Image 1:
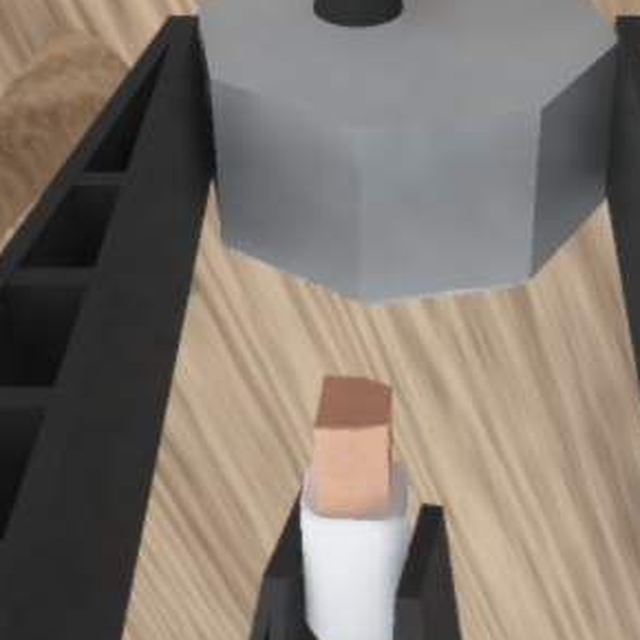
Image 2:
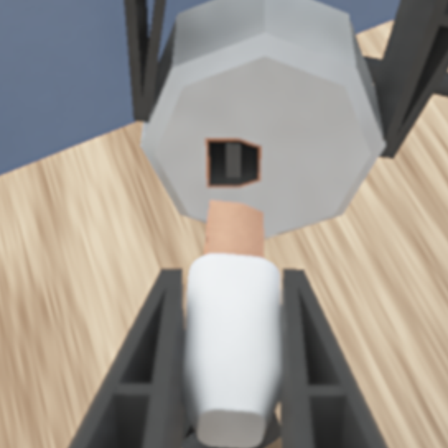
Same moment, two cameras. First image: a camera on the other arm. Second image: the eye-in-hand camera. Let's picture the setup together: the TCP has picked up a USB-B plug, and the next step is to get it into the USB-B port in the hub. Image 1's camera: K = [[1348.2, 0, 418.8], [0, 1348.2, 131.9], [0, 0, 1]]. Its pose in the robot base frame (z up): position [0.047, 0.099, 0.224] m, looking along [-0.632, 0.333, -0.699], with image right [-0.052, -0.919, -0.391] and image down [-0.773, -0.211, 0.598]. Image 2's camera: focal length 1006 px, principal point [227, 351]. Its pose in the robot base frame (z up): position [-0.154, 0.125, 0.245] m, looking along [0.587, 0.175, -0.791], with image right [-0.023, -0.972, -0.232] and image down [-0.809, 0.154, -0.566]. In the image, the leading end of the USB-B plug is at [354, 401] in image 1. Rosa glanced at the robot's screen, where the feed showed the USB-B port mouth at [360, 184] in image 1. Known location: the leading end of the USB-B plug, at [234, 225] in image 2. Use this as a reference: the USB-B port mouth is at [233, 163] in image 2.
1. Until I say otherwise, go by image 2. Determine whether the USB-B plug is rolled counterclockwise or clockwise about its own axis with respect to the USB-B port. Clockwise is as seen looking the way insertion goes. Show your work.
Across its tip, its midline runs from [207, 222] to [260, 227]
Matched to the USB-B port, that would run from [207, 225] to [261, 225]
So it's rolled about 6° clockwise
=> Clockwise

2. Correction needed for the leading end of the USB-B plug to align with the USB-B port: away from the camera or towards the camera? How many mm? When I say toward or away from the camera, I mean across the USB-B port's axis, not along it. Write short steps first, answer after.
Image 2: tip at [234, 225], USB-B port at [233, 163]
Image 1: tip at [354, 401], USB-B port at [360, 184]
Let g be the gap along the axis, d the offset away from image 2's camera, and s the offset to the right in image 2
s ≈ 0.2 mm
In image 2 it looks 8.2 mm out along the axis: 0.57 g + 0.82 d = 8.2
In image 1 it looks 22.1 mm out along the axis: 0.84 g - 0.54 d + 0.11 s = 22.1
Solving: g = 22.6 mm, d = -5.7 mm
=> Away, 5.7 mm

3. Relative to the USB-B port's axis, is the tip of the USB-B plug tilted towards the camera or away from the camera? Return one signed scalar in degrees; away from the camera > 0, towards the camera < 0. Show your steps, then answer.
If it were straight, the USB-B plug would be seen about 38° from end-on
It's seen about 38° from end-on
Its tail end leans 38 - 38 = 0°
=> 0
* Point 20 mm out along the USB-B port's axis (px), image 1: [363, 344]
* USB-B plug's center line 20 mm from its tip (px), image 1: [356, 539]
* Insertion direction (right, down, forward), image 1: [0.01, -0.86, -0.51]
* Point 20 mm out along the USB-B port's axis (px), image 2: [232, 245]
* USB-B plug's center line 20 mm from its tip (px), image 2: [232, 327]
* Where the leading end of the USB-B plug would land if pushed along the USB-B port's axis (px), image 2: [235, 132]
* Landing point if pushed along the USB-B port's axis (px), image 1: [350, 217]
